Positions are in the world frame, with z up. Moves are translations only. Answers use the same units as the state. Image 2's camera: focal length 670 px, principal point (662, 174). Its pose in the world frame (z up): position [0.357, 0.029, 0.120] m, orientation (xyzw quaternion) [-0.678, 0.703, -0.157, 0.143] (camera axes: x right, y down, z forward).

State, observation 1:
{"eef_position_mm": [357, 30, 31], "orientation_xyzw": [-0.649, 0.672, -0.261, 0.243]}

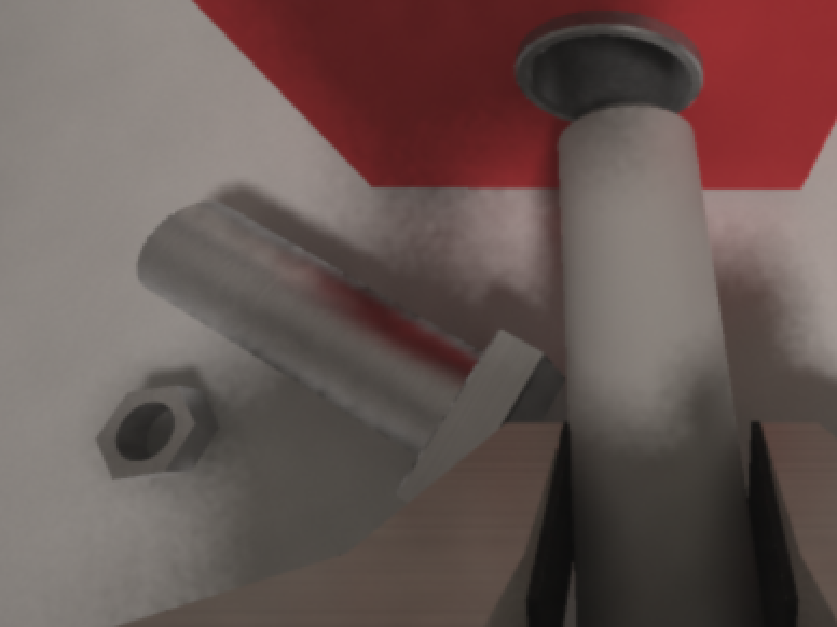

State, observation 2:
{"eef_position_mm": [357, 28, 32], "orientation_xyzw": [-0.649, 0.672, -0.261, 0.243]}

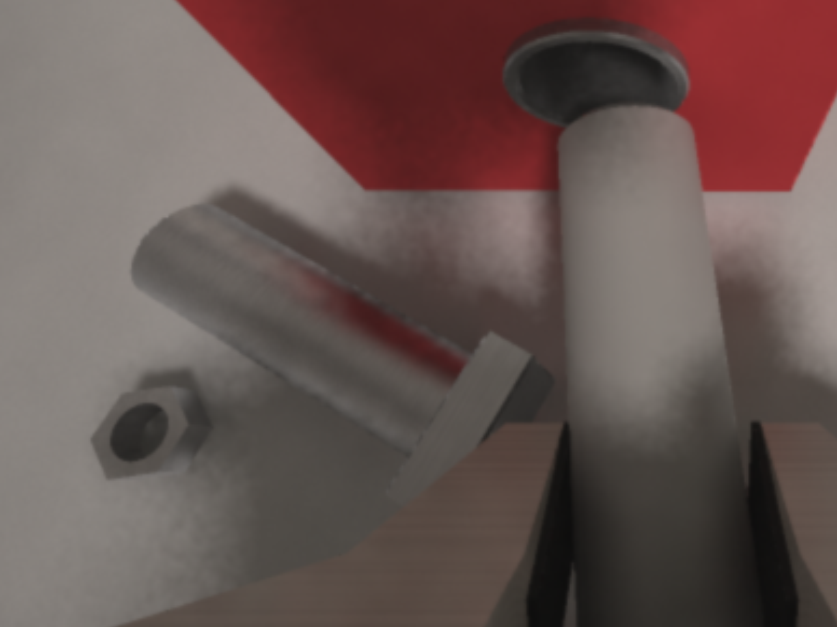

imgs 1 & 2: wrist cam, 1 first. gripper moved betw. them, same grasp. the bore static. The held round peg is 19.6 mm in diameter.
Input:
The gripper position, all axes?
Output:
[357, 28, 32]
